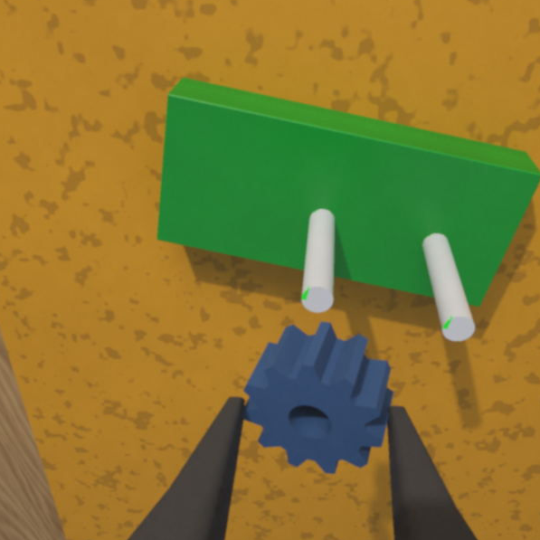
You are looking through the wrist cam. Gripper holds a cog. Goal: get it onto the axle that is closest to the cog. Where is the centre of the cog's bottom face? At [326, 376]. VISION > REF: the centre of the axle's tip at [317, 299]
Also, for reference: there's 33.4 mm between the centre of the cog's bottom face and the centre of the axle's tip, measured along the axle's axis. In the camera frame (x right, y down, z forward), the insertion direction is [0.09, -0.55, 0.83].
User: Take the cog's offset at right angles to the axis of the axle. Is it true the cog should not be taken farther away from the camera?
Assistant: Yes
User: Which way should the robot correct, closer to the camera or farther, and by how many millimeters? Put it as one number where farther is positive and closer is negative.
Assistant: -1 mm
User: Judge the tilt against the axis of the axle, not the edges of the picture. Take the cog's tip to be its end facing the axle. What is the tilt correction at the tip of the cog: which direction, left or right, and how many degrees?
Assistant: Left, 13°
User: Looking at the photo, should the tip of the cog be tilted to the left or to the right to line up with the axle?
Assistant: To the left.
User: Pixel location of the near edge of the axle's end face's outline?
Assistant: [317, 286]
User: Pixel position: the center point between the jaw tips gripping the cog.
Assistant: [315, 408]
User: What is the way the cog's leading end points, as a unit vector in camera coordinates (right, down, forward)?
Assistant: [0.30, -0.52, 0.80]
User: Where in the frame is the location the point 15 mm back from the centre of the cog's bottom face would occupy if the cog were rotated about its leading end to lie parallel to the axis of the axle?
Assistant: [325, 419]
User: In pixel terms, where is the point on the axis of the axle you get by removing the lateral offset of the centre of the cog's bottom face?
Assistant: [312, 373]
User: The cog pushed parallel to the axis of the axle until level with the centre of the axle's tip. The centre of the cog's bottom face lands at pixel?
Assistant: [328, 302]
